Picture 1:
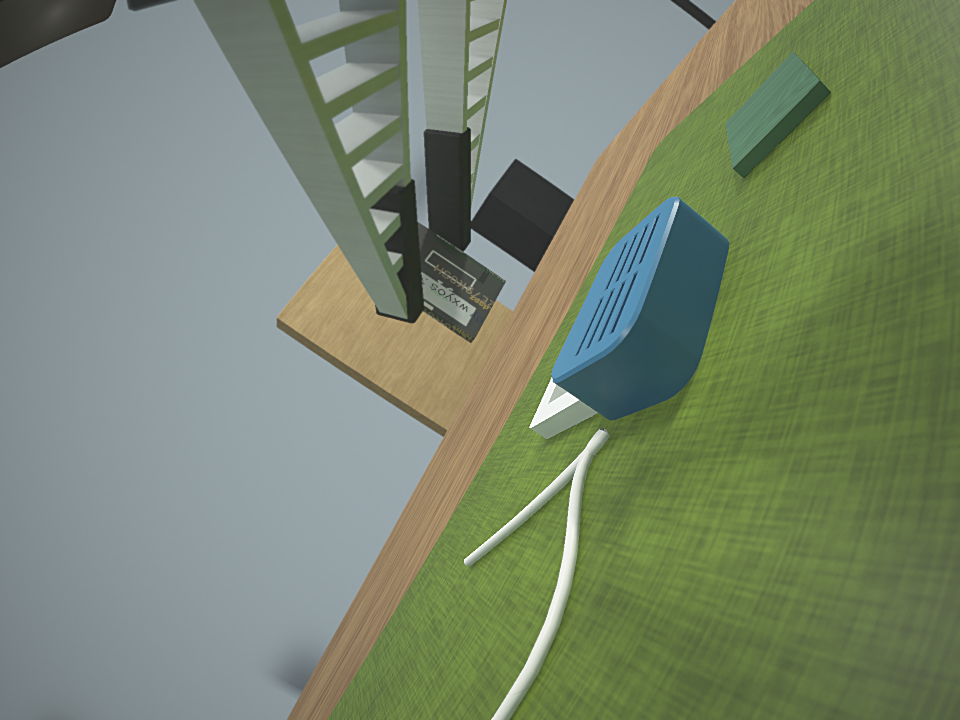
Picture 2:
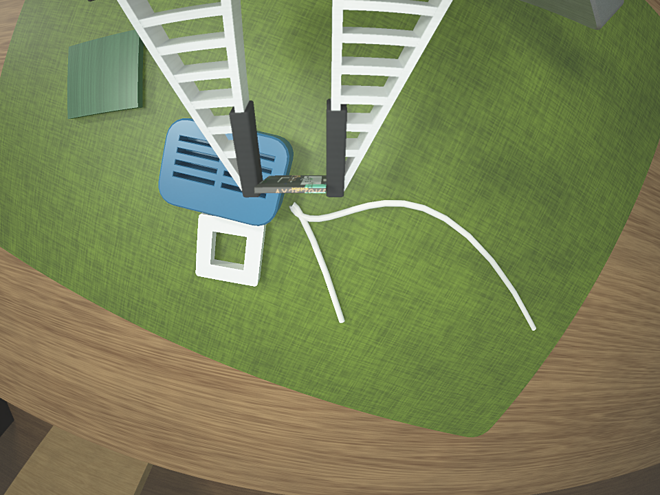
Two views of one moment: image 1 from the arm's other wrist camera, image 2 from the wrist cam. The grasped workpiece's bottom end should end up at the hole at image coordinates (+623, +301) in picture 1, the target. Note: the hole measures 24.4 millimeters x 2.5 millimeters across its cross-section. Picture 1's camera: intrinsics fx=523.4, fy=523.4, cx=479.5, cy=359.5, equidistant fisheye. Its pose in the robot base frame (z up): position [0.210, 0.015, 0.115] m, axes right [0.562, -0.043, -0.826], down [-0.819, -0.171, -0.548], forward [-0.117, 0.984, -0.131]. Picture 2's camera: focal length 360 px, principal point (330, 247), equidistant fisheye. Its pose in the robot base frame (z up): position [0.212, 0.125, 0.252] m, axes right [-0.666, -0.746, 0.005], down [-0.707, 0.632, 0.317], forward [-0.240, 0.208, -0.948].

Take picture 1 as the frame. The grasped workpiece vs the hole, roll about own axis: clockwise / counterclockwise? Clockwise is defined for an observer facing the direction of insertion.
counterclockwise
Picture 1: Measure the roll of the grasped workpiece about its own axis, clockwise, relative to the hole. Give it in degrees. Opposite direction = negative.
-15
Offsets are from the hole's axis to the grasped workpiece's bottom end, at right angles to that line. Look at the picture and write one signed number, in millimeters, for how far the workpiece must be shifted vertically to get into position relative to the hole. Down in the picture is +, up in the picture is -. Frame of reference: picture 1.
-23 mm
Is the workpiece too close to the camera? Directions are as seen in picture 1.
Yes.
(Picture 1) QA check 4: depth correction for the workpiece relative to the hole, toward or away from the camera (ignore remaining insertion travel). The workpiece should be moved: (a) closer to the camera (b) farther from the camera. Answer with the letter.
b
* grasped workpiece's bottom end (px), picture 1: (489, 310)
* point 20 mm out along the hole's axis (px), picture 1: (569, 261)
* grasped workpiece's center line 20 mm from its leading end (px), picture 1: (424, 266)
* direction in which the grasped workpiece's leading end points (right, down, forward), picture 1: [0.83, 0.55, 0.13]
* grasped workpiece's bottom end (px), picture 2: (297, 177)
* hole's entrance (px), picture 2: (251, 153)
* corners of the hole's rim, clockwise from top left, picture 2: (229, 146), (275, 156), (273, 161), (228, 150)
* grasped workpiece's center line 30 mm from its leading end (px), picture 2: (290, 189)
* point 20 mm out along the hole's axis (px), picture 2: (242, 156)
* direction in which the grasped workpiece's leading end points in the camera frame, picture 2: [0.00, -0.32, 0.95]
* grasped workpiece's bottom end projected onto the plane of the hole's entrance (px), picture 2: (302, 169)
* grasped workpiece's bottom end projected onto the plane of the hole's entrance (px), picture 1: (589, 378)
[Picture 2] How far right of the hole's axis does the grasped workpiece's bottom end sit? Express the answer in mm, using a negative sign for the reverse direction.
26
